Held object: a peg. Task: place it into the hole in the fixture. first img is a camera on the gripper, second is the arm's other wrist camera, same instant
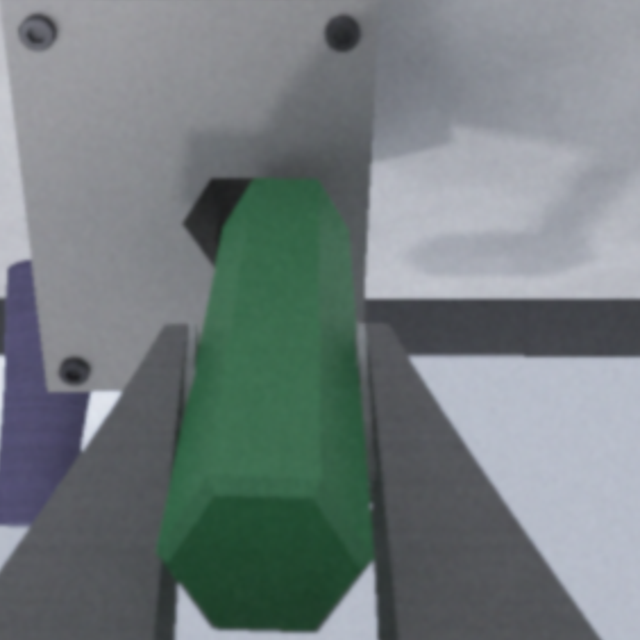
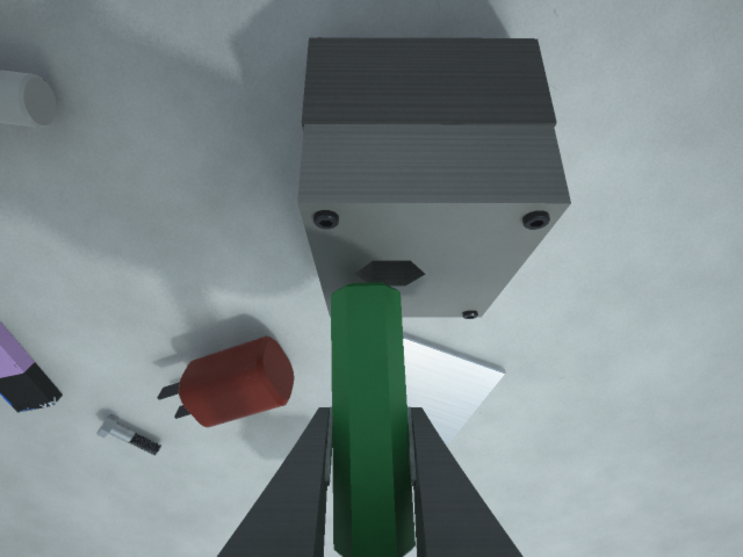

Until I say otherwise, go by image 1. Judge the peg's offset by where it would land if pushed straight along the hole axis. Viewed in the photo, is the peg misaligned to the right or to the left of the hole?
Right

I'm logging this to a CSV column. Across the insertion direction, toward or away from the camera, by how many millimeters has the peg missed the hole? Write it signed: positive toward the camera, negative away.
2.6

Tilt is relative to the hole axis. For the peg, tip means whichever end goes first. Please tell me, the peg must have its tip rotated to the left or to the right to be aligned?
To the left.

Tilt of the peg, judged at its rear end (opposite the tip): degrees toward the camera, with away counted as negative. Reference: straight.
7.2°

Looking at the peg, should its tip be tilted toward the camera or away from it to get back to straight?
toward
